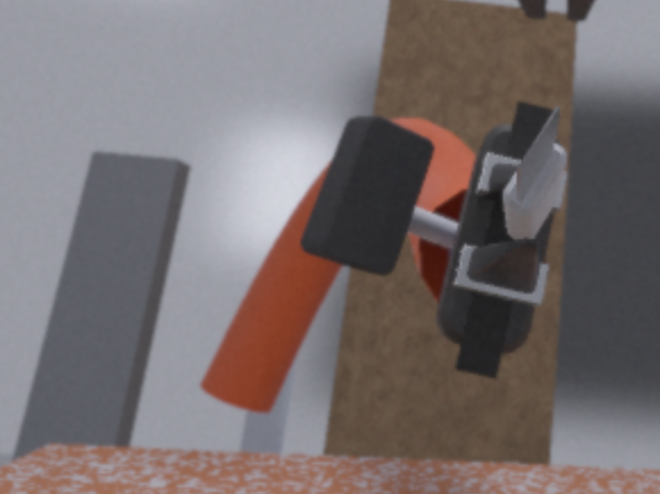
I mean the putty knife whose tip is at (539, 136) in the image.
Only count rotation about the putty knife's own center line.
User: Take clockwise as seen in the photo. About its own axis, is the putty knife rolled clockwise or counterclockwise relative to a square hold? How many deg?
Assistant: Clockwise, 20°

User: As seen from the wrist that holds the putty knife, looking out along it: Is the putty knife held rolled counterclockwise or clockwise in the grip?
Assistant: Counterclockwise

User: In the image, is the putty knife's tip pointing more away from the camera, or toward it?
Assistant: Toward

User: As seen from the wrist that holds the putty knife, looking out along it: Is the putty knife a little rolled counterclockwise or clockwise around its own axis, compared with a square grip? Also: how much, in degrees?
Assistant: Counterclockwise, 20°

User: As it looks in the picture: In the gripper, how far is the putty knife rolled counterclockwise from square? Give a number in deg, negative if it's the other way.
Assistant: -20
